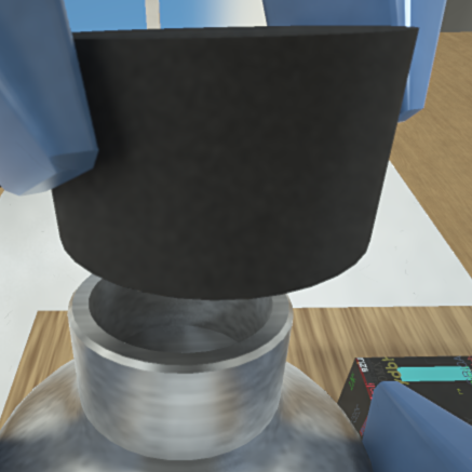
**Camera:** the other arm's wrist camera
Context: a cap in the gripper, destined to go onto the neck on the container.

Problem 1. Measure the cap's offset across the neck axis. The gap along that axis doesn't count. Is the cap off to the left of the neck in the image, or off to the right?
It's off to the right.
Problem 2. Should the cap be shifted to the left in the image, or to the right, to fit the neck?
It should be shifted to the left.
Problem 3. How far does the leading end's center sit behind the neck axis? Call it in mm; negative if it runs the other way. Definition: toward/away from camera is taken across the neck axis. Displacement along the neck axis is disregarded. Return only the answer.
-0.5
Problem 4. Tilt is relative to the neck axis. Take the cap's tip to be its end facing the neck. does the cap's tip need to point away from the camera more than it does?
no
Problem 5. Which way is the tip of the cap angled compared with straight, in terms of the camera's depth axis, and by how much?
Away from the camera, 2°
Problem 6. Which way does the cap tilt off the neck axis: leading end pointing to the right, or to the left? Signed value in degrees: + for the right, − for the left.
1
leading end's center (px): [211, 219]
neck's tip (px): [180, 295]
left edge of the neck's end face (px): [75, 292]
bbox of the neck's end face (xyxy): [72, 250, 288, 365]
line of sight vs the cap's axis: 67°
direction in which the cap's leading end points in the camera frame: [0.02, 0.86, 0.52]
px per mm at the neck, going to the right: 8.0
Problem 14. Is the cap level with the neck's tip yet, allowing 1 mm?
no
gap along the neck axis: 10.3 mm
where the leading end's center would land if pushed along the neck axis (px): [207, 298]
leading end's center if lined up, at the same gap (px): [181, 217]
